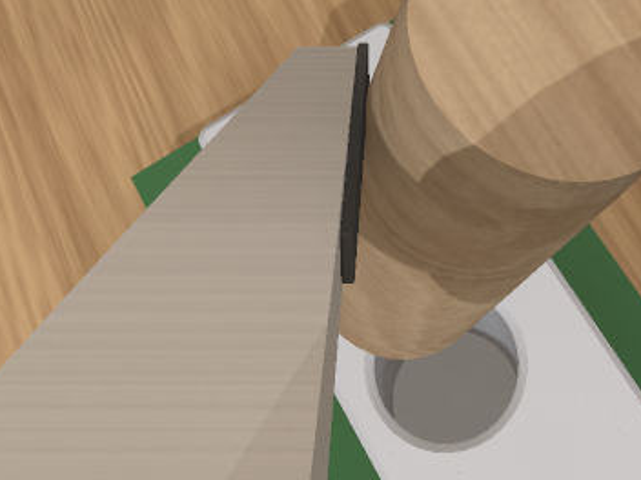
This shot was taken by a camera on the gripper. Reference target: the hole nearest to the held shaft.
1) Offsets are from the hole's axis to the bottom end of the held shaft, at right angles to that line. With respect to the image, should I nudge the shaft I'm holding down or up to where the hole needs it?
up

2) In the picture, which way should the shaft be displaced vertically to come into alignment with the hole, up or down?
Up

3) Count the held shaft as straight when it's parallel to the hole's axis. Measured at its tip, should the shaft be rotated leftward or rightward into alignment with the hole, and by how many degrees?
Rightward, 14°

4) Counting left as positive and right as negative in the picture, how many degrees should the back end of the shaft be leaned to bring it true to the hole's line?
14°

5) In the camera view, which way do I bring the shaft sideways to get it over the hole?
To the right

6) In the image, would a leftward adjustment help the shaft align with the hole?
No

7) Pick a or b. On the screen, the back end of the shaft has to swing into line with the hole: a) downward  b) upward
b
